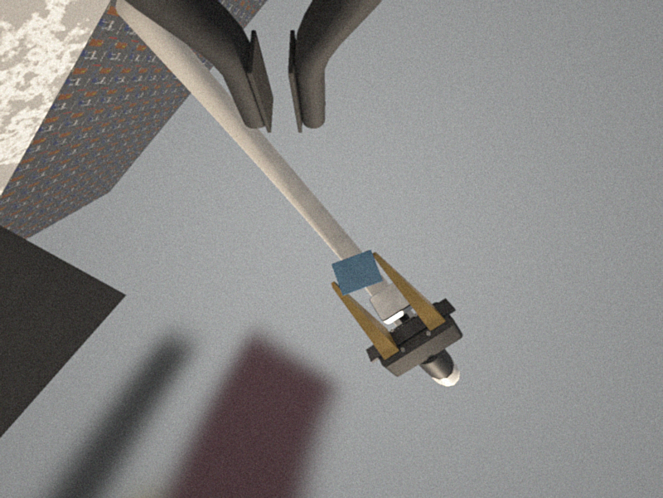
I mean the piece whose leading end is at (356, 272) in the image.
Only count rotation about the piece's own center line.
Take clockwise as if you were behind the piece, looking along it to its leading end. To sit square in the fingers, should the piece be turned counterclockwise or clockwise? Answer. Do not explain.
Clockwise
